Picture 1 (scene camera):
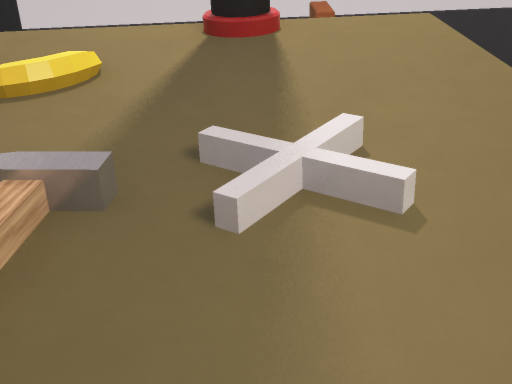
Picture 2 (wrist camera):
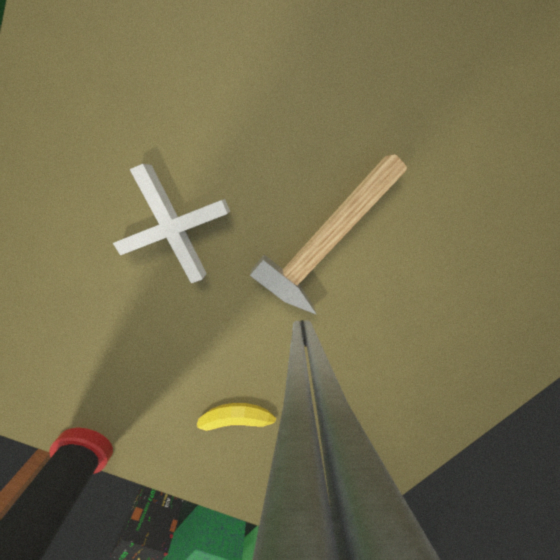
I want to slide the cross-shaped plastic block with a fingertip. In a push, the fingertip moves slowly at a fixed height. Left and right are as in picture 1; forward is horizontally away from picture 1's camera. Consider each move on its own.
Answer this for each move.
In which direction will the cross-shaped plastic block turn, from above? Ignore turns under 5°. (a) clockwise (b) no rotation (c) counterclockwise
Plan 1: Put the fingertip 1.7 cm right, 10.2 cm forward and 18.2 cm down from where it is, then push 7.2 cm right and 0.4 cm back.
a
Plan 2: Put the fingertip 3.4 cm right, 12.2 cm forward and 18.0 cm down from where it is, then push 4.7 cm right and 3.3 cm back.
b
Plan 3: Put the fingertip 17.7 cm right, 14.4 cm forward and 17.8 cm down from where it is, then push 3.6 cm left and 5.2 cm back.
b
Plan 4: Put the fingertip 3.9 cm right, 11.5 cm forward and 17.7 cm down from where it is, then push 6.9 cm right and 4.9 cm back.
b
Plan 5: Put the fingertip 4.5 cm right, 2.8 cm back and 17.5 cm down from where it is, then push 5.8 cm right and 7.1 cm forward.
b
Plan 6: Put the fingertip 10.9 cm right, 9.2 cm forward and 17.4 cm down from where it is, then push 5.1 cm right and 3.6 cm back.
a
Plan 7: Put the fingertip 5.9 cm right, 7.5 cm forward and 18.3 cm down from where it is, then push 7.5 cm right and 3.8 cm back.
c
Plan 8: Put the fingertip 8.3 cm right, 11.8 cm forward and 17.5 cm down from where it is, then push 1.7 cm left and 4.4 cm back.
c
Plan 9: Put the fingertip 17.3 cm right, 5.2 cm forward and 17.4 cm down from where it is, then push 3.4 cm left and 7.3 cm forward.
c
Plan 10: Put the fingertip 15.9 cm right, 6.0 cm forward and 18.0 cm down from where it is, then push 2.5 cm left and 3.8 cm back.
a
